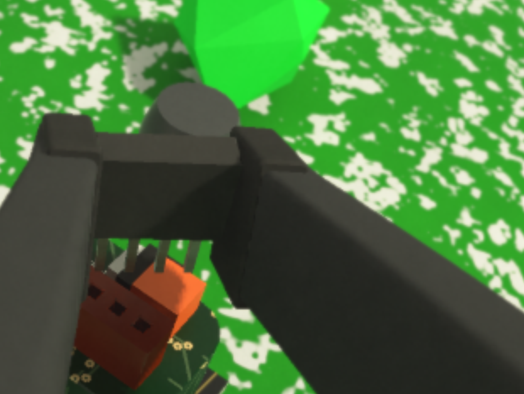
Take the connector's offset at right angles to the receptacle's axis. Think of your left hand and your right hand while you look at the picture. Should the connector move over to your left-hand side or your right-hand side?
It should move over to the left-hand side.
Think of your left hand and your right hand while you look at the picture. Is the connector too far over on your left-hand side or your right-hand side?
It's too far over on the right-hand side.
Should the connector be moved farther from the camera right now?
No
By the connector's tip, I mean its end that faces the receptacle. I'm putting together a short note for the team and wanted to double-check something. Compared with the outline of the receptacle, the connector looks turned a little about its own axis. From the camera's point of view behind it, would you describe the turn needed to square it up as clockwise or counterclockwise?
Clockwise
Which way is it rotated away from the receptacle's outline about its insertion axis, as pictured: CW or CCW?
CCW
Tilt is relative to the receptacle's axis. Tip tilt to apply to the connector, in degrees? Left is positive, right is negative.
+2.6°
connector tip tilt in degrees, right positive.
2.6
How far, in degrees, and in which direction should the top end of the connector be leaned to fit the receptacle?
2.6° to the right
